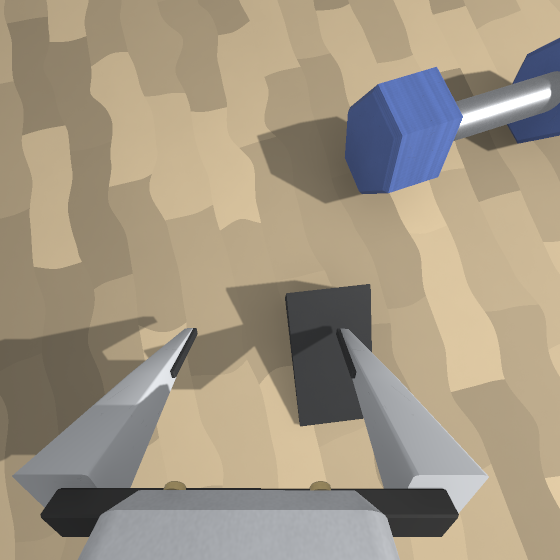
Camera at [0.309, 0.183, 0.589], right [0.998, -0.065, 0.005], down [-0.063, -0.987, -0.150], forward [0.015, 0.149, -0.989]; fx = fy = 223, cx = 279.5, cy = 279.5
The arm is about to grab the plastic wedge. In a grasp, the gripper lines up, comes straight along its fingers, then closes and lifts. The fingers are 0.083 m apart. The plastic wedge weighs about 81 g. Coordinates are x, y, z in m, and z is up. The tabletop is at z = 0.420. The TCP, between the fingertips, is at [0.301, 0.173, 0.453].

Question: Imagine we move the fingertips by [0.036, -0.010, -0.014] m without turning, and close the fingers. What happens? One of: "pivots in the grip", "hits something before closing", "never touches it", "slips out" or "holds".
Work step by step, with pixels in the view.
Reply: Open fingertips: [260, 340] and [386, 340]
Their height above the table: 0.018 m
Way in: clear.
The fingers overlap it by 0.007 m from their tips.
Width at the pads: 0.051 m
Once gripped, the pads press on it about 5° from head-on.
Weight: about 81 g
Center of mass: [327, 338]
The pads can hold that.
Answer: holds
